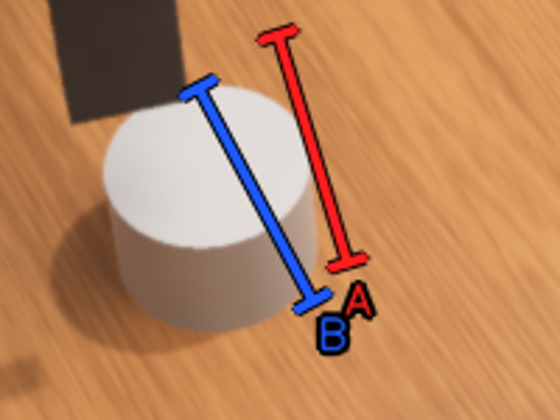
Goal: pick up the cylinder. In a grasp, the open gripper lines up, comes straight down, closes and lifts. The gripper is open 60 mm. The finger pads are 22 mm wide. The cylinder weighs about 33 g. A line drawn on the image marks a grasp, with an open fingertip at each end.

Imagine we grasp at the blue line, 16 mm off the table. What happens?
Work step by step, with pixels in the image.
Open fingertips: (198, 88) and (312, 301)
Way in: clear.
The fingers overlap it by 12 mm from their tips.
Width at the pads: 40 mm
Once gripped, the pads press on it head-on.
Weight: about 33 g
Center of mass: (212, 208), 9 mm horizontally from the middle of where it's gripped
The pads can hold that.
Answer: It's held firmly, and lifts cleanly.
